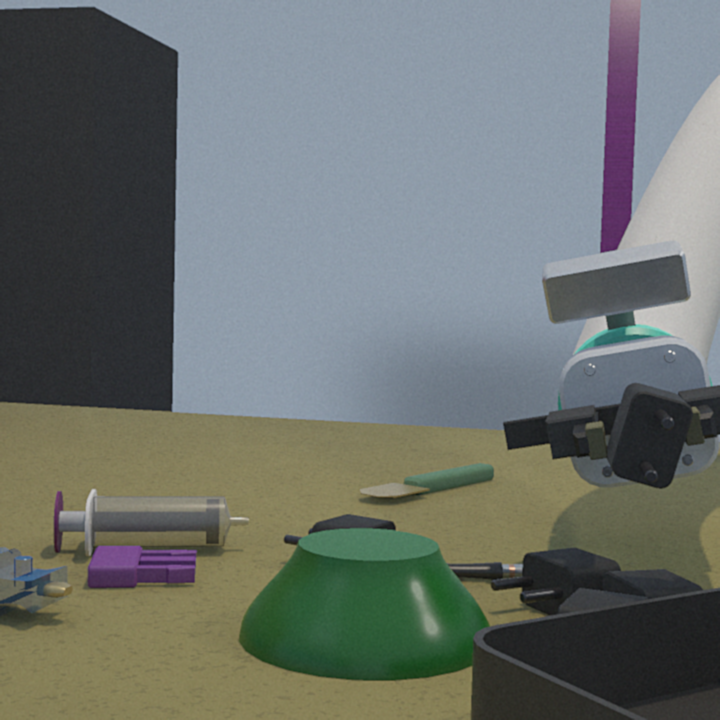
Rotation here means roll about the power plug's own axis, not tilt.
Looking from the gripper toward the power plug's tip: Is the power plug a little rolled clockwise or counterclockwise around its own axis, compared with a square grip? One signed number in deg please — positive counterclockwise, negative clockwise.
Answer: 26
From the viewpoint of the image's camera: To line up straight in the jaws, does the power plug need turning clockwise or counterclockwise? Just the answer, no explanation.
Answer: counterclockwise
